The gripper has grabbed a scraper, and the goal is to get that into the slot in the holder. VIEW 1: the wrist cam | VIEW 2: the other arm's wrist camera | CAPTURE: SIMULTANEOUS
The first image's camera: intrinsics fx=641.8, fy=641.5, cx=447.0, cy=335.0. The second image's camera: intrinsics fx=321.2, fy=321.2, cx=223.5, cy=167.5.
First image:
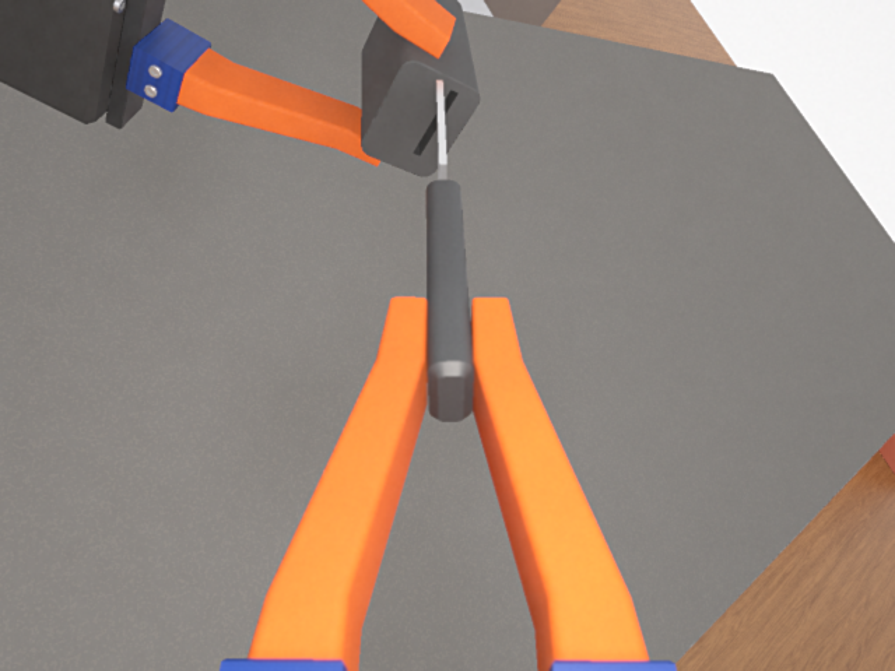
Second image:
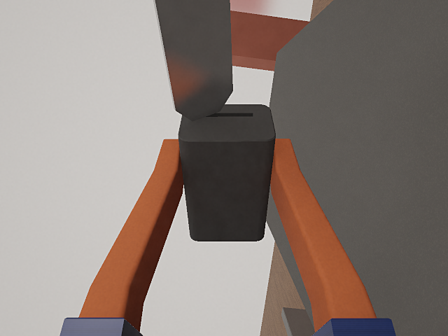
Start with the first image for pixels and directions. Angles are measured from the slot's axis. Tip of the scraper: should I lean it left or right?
Left.
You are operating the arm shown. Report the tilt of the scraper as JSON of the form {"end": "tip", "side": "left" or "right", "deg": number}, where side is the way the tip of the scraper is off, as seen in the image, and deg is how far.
{"end": "tip", "side": "right", "deg": 3}
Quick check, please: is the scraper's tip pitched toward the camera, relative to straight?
No
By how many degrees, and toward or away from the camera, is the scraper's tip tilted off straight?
5 degrees, away from the camera.
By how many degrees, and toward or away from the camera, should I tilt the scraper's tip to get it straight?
5 degrees, toward the camera.
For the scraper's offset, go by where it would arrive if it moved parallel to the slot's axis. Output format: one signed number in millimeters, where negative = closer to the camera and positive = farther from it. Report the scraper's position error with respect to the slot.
-6.4
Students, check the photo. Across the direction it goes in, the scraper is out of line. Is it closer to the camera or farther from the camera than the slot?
Closer
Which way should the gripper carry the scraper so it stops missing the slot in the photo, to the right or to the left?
It should carry it to the left.
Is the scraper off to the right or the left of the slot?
It's off to the right.
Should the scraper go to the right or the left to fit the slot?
It should go to the left.
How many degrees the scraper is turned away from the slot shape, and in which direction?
29° counterclockwise
